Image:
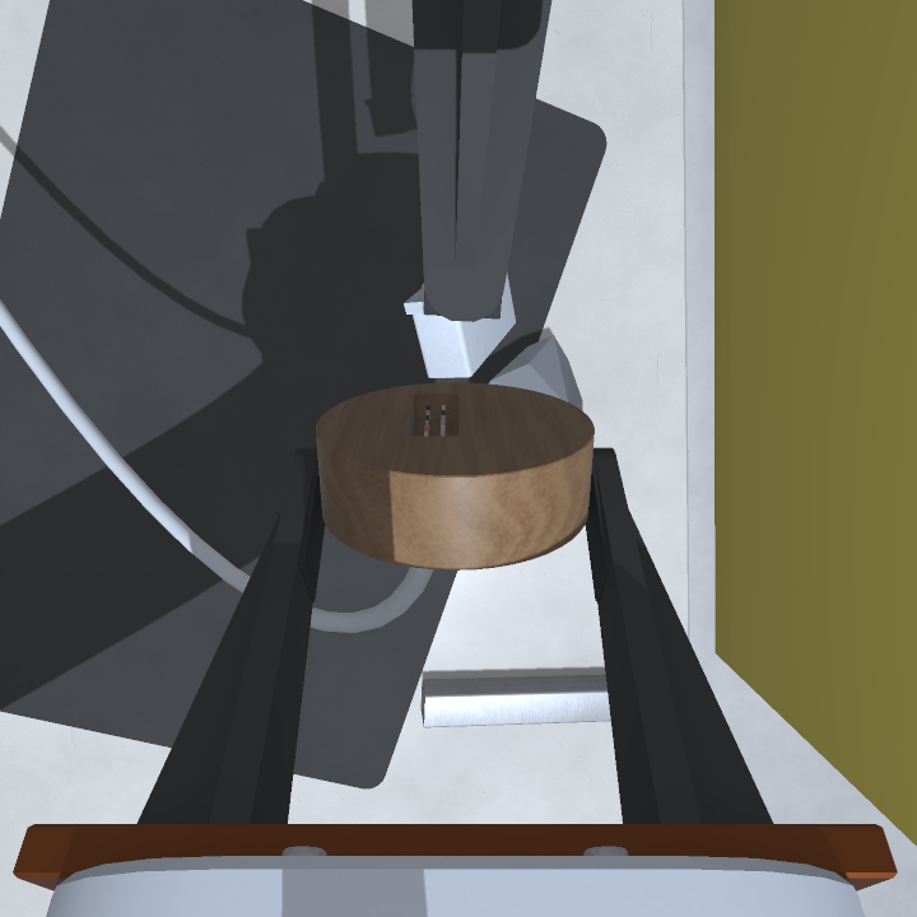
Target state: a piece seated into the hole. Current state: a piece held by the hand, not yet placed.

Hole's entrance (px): (434, 413)
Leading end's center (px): (474, 349)
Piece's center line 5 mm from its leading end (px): (469, 323)
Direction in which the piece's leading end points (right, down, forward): [0.21, 0.84, 0.49]
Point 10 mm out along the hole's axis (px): (434, 361)
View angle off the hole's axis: 71.3°
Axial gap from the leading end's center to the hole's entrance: 12.3 mm
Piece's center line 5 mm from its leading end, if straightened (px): (474, 322)
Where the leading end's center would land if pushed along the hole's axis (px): (473, 413)
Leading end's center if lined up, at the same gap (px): (434, 349)
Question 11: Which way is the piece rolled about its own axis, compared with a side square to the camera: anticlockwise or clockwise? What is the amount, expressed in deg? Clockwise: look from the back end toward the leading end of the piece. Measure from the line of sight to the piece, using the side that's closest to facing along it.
26.4° clockwise
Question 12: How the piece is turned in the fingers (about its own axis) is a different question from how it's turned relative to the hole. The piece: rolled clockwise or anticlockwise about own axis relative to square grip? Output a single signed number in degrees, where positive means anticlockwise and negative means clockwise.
-25.4
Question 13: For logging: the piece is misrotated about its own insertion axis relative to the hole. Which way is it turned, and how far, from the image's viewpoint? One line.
clockwise 24.1 degrees
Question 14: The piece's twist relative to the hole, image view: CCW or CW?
CW
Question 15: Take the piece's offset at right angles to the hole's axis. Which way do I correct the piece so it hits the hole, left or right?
left
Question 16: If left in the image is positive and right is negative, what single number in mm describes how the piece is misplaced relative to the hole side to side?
-7.4 mm
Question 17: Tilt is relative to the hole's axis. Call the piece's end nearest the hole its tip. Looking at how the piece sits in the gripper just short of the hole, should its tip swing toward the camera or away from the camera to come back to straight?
Its tip should swing 7.7° toward the camera.
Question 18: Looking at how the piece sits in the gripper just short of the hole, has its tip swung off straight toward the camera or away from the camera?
Its tip has swung 7.7° away from the camera.
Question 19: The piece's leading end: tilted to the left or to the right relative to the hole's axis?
Right
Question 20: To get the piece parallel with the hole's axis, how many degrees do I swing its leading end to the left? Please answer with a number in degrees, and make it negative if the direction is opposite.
12.2
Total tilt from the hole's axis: 14.3°
